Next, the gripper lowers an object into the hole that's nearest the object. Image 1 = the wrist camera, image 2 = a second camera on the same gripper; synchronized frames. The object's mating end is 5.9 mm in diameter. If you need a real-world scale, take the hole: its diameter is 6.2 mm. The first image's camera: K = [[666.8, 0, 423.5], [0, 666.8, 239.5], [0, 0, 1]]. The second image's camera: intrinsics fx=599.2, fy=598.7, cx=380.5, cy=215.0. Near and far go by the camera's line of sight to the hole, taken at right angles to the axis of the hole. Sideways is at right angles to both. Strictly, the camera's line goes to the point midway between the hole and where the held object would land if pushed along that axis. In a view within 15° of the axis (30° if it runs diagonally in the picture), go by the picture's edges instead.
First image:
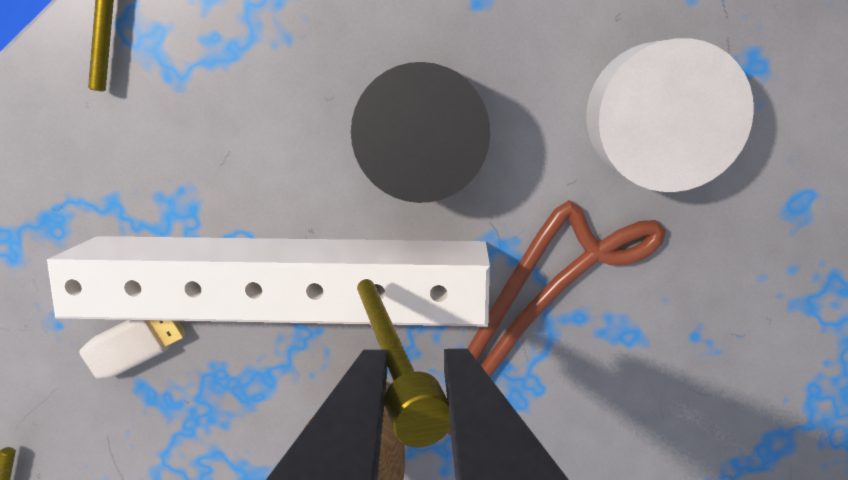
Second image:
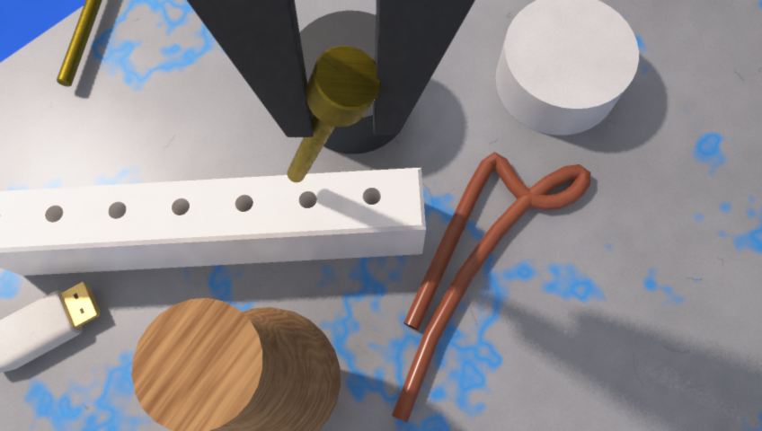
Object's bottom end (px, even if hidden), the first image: [365, 286]
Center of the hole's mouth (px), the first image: [376, 292]
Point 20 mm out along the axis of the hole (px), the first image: [369, 313]
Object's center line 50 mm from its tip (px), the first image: [399, 365]
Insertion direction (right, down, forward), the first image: [0.05, -0.25, 0.97]
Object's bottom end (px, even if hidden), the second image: [295, 174]
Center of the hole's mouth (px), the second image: [307, 199]
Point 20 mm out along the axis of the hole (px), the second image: [298, 177]
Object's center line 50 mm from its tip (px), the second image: [325, 119]
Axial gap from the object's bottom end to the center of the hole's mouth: 9.9 mm
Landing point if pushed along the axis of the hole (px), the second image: [300, 185]
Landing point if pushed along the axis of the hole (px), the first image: [369, 277]
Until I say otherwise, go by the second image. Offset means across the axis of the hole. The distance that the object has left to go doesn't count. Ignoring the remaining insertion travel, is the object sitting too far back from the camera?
Yes.
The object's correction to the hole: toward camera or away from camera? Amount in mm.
Toward camera, 5.8 mm.
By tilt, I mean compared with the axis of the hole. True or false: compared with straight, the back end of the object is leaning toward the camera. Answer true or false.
true
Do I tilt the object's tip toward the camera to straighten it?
Yes.
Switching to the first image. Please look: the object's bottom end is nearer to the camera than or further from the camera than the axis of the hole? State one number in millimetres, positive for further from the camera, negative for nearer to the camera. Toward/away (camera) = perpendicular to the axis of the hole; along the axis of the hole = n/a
-4.2
